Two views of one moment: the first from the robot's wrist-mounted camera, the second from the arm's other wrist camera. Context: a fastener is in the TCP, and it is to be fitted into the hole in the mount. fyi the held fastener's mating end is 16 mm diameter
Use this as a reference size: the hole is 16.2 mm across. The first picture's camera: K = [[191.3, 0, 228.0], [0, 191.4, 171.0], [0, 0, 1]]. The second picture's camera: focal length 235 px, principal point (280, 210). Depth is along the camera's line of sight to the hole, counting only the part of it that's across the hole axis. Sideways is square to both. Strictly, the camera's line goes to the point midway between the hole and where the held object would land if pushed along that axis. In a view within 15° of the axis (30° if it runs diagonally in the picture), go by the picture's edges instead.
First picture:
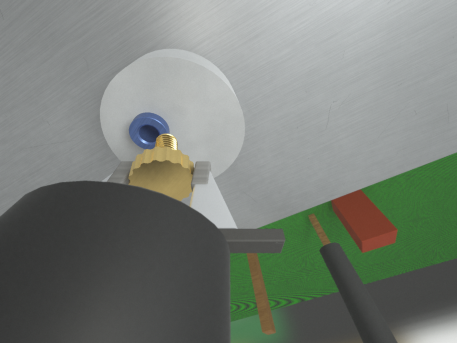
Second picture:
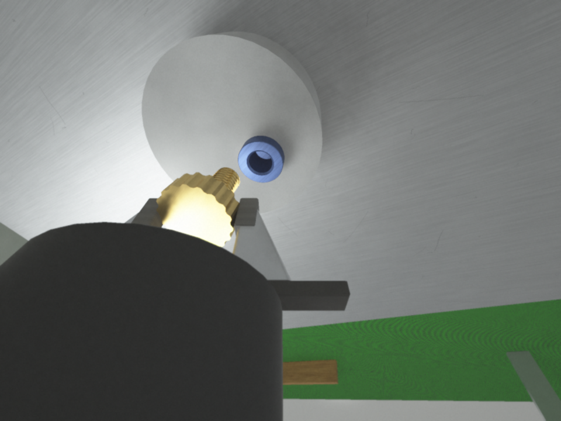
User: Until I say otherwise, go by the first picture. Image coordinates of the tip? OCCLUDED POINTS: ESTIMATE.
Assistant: (166, 141)
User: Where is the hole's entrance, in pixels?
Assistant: (148, 134)
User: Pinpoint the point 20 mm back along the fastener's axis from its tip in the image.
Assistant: (165, 158)
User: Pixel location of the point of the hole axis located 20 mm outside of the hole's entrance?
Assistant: (143, 147)
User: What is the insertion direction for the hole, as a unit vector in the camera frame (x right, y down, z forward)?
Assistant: [-0.12, -0.63, 0.77]
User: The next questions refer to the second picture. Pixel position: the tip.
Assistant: (228, 178)
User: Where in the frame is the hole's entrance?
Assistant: (260, 163)
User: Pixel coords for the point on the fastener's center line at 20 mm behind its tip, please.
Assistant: (215, 194)
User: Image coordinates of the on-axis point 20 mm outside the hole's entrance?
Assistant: (254, 178)
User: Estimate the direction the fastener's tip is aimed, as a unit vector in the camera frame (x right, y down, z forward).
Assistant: [0.18, -0.56, 0.81]
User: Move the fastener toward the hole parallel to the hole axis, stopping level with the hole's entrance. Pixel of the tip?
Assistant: (235, 165)
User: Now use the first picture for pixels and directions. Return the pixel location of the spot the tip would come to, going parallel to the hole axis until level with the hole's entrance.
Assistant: (169, 131)
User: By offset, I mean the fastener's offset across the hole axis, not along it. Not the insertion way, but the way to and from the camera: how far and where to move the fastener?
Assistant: 10.3 mm farther from the camera
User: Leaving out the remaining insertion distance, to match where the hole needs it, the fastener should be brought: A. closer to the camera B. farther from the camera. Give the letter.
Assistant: B
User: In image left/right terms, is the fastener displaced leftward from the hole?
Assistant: No
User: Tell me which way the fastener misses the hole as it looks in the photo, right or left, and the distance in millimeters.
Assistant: Right, 14.3 millimeters
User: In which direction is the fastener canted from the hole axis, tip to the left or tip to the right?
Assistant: Left
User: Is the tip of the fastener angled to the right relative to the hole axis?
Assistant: No
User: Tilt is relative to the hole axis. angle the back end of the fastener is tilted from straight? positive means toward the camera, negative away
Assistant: -2°
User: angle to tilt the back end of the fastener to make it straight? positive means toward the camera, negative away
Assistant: +2°
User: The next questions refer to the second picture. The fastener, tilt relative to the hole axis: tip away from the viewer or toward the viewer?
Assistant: Away
